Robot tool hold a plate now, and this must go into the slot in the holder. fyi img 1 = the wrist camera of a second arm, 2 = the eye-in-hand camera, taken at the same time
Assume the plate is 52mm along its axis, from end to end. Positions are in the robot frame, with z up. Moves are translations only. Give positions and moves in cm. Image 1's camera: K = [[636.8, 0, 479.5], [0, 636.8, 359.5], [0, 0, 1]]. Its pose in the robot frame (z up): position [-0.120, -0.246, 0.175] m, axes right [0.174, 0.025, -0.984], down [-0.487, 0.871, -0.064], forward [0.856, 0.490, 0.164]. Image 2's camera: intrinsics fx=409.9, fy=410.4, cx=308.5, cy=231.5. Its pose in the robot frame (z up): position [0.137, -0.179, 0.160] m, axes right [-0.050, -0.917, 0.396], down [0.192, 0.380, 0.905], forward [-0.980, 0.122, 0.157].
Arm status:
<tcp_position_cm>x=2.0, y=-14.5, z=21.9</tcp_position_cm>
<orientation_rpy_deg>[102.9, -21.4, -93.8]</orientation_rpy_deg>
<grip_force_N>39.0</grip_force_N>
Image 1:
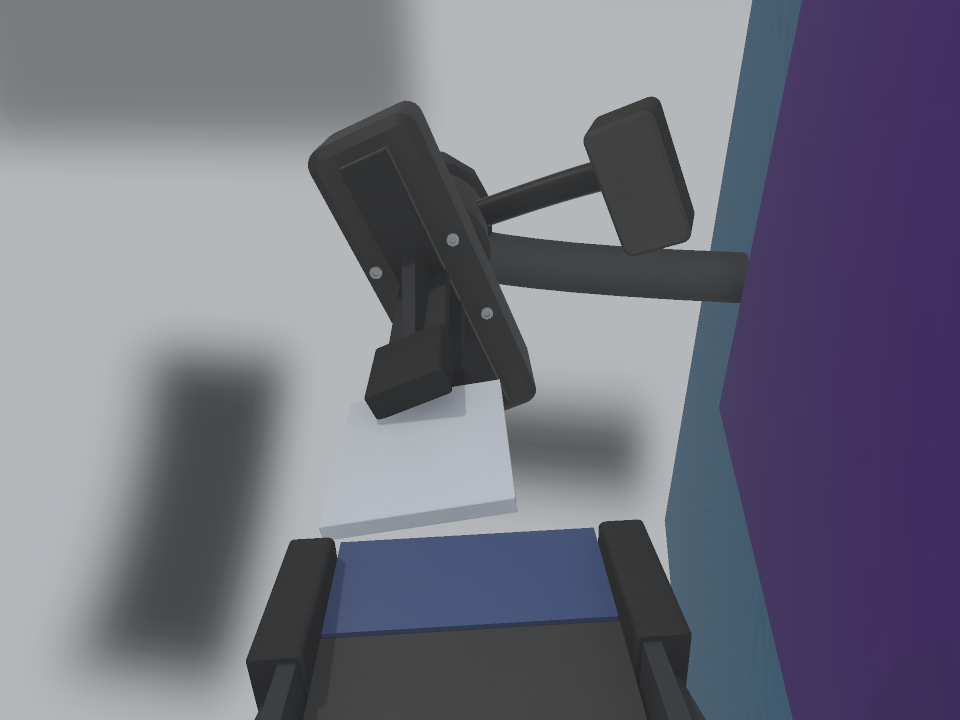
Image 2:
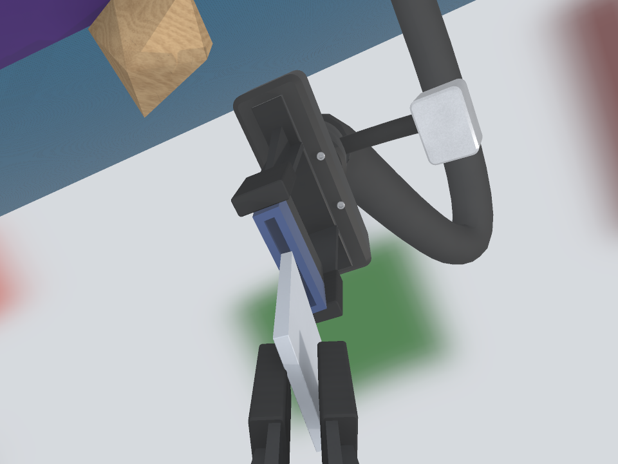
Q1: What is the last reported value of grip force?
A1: 39.0 N

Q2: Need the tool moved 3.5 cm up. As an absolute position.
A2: x=2.0, y=-14.5, z=25.4

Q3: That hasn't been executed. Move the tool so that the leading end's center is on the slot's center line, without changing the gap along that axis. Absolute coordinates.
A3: x=2.2, y=-14.5, z=20.8
